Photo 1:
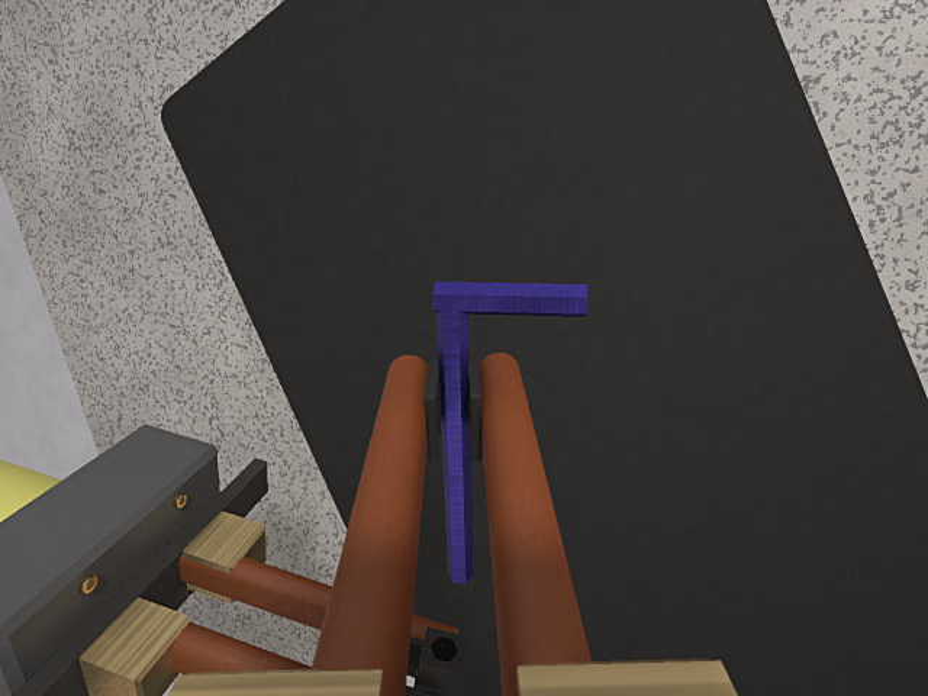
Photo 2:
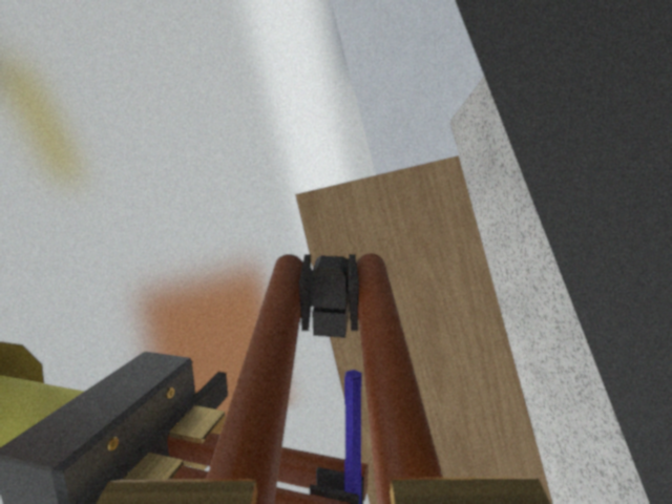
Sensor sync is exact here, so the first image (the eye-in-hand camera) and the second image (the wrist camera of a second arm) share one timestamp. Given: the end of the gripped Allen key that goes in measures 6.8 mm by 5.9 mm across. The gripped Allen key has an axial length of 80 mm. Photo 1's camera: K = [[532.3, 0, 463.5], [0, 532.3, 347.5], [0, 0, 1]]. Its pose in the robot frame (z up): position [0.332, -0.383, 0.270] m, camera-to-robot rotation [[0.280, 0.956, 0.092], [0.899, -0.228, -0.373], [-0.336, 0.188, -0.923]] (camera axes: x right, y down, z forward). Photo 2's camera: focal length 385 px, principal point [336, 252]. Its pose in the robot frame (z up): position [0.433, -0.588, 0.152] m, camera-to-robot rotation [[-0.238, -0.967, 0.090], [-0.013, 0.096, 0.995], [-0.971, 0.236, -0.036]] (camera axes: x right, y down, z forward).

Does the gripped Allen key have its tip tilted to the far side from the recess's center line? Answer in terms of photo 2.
Yes
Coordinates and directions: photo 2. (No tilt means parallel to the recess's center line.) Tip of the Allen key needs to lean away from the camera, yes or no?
No
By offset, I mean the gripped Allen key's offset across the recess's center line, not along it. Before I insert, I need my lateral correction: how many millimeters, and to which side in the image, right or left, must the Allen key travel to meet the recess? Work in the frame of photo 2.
7.3 mm, left
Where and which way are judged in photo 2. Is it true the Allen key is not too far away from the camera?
Yes
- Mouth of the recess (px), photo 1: [444, 649]
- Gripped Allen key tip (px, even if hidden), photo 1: [461, 575]
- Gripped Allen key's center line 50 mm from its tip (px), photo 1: [455, 410]
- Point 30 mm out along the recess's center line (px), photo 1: [464, 571]
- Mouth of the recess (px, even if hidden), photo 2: [331, 325]
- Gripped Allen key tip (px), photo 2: [353, 373]
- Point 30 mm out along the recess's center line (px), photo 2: [333, 392]
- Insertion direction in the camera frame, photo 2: [-0.01, -0.90, -0.44]
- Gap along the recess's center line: 20.0 mm
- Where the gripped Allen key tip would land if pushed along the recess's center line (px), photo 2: [353, 327]
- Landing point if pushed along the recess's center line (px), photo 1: [448, 624]
